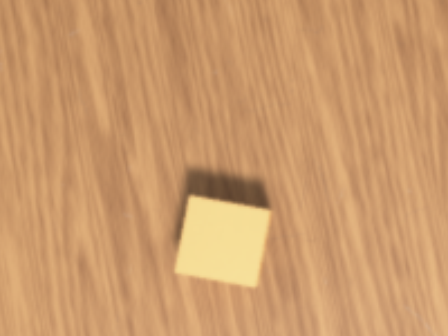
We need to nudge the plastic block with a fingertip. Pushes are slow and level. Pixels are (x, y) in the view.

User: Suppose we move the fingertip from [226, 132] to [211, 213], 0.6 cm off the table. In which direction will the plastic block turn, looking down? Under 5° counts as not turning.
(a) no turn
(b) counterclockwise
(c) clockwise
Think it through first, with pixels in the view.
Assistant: In the view, it goes mostly down.
The center of mass is at [225, 240].
The push's line passes left of the center of mass.
Pushing down, left of the center of mass, turns it counterclockwise.
Answer: b
